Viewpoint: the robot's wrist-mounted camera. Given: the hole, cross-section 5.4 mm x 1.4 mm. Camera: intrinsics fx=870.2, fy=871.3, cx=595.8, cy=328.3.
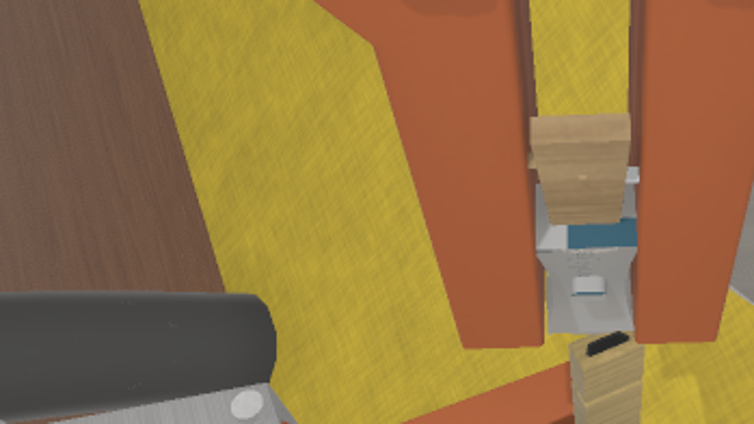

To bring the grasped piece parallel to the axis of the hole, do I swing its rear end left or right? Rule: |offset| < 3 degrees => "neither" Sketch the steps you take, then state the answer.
Tip at [591, 330]
30 mm back along its center line: [584, 200]
If it were straight, that would be at [585, 151]
The difference has a component of 1.8 px left
At about 11.21 px/mm, that's 1.8 / 11.21 = 0.2 mm
Its rear end leans asin(0.2 / 30) = 0° that way
So: neither
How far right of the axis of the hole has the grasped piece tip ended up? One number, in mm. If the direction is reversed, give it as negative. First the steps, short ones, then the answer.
Tip at [591, 330], hole at [606, 342]
Gap along the axis ≈ 3.4 mm
Pushed straight in, it lands at [592, 345]
Its miss has a component of 14.3 px left
Scale that way ≈ 8.13 px/mm
Offset = 14.3 / 8.13 = 1.8 mm
So: -1.8
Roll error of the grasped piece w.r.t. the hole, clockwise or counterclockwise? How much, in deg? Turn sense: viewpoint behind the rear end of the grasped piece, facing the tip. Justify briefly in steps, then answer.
Across its tip, its midline runs from [571, 331] to [612, 329]
Matched to the hole, that would run from [573, 338] to [610, 322]
So it's rolled about 24° clockwise
So: Clockwise, 24 degrees
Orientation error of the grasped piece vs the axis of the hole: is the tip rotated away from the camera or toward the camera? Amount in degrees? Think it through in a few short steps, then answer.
Tip at [591, 330]
30 mm back along its center line: [584, 200]
If it were straight, that would be at [585, 151]
The difference has a component of 44.8 px toward the camera
At about 8.38 px/mm, that's 44.8 / 8.38 = 5.3 mm
Its rear end leans asin(5.3 / 30) = 10° that way, so its tip points away from the camera
So: Away, 10 degrees
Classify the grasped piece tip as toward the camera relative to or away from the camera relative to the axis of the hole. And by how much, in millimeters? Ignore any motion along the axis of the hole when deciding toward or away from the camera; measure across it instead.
Toward, 0.3 mm
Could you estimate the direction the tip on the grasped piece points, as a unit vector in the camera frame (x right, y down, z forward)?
[0.02, 0.38, 0.92]
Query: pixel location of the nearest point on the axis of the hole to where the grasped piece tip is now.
[606, 327]
